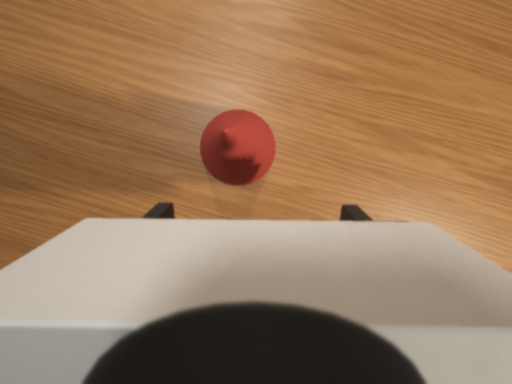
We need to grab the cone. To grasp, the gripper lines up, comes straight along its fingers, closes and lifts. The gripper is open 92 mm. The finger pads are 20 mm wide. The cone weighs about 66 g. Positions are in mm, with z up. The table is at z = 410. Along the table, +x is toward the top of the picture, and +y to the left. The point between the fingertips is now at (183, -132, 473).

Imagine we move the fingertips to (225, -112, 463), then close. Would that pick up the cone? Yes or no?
Yes

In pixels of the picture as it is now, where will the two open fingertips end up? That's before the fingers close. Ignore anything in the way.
(147, 145) and (301, 146)

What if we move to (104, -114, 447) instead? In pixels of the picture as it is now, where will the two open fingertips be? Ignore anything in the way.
(166, 323) and (298, 325)

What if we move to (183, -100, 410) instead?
(163, 205) and (274, 206)

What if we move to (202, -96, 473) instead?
(111, 184) and (275, 186)

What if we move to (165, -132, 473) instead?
(176, 249) and (338, 251)

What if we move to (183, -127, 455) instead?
(178, 213) and (321, 214)

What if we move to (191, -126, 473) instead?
(165, 204) and (329, 206)

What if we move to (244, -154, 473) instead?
(213, 108) and (381, 110)
